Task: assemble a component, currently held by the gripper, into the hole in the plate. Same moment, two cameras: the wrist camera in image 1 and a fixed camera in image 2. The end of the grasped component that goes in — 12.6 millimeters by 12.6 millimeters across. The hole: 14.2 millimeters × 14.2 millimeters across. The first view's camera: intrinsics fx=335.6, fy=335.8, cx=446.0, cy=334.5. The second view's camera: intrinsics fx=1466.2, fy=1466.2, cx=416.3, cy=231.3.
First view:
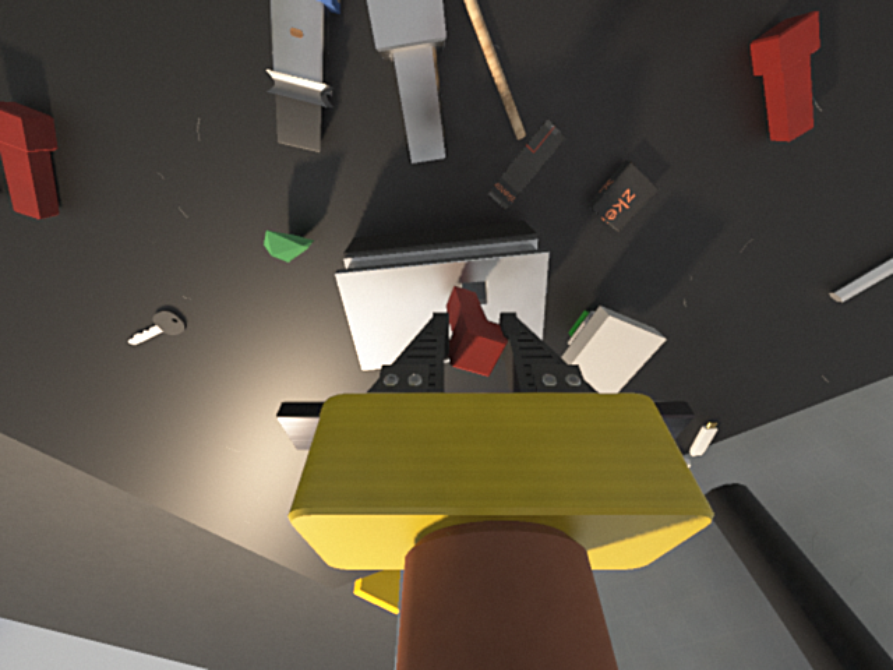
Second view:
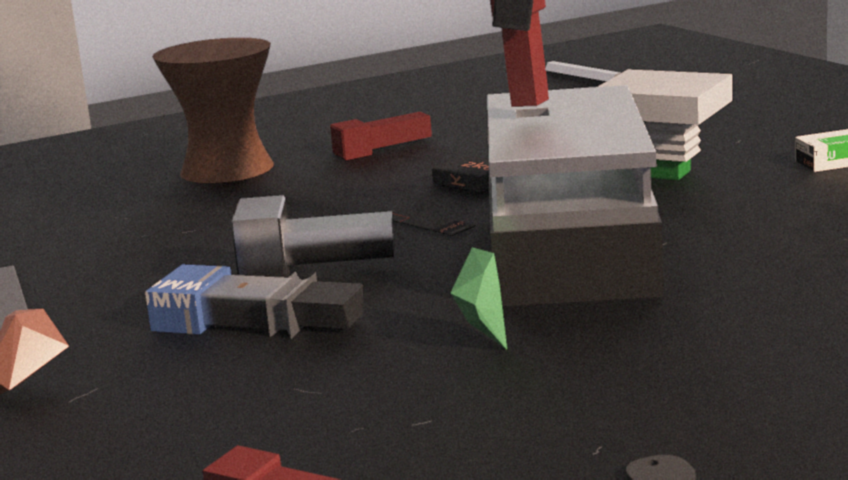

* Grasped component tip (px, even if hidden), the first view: (460, 298)
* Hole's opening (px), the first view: (474, 294)
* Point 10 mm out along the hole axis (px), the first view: (477, 302)
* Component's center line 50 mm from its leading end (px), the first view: (475, 345)
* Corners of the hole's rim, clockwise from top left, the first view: (461, 283), (487, 281), (487, 304), (463, 306)
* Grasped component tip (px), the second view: (530, 103)
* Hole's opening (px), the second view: (532, 112)
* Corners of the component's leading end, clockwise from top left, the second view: (512, 107), (523, 101), (547, 100), (536, 106)
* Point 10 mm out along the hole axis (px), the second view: (531, 90)
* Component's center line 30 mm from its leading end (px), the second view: (521, 36)
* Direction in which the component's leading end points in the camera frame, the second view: [0.14, 0.95, 0.26]
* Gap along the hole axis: 6.3 mm
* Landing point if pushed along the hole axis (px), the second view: (531, 117)
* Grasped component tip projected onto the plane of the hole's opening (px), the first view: (459, 293)
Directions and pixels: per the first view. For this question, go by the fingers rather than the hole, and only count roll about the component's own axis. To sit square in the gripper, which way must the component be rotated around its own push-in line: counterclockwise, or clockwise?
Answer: It must be rotated counterclockwise, by 22 degrees.
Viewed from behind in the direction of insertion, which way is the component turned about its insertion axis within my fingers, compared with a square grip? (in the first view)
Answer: Clockwise
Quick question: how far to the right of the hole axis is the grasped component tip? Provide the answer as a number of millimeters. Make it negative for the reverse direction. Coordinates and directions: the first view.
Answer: -8.4
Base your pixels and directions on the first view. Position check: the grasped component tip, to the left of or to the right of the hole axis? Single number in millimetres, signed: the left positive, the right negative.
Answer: +8.4
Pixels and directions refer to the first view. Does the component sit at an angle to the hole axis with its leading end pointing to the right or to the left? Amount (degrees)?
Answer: Left, 4 degrees
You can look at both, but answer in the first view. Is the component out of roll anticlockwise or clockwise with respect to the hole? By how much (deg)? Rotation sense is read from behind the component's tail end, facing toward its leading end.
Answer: Clockwise, 27 degrees
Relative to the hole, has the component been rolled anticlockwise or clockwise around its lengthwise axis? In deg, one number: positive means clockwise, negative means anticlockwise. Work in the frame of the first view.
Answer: +27
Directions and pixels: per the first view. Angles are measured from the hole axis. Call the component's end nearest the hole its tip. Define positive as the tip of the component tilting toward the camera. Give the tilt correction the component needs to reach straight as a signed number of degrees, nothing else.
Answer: 3
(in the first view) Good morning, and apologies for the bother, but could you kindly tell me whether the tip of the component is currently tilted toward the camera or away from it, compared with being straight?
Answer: Away
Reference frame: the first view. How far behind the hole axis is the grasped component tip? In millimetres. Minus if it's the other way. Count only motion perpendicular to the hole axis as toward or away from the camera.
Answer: -2.3
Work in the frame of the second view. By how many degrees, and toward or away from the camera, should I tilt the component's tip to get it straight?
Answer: 3 degrees, away from the camera.
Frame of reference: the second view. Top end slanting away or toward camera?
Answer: away
